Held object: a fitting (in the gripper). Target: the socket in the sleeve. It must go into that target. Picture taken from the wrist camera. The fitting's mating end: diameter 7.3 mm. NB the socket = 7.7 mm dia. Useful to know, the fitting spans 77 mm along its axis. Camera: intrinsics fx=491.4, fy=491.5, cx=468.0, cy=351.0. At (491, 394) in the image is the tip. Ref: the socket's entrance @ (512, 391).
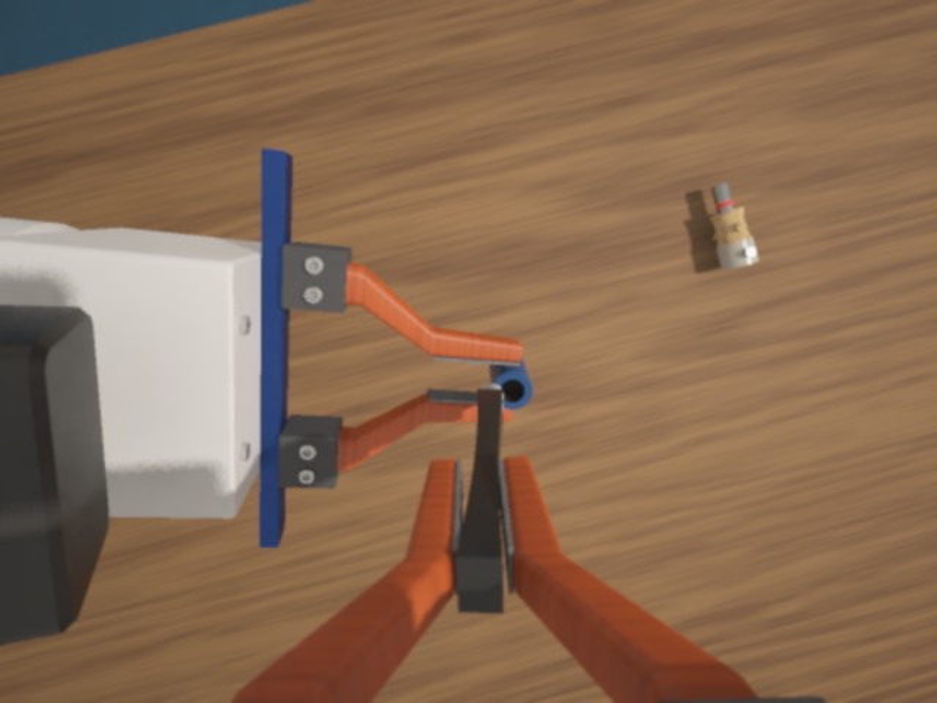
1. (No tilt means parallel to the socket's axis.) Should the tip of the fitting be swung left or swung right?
It should be swung left.

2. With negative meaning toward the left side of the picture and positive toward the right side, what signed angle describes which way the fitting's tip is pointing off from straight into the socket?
+4°

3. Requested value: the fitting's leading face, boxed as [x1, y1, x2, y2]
[479, 383, 503, 405]

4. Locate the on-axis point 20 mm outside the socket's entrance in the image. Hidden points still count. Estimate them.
(518, 418)

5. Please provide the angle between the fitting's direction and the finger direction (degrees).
4°

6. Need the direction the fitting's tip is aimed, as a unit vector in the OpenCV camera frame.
[0.07, -0.30, 0.95]

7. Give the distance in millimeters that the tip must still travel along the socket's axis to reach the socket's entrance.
0 mm

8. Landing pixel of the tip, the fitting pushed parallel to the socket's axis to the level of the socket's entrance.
(491, 393)

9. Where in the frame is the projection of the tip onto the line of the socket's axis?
(512, 391)

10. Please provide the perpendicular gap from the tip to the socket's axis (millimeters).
6 mm
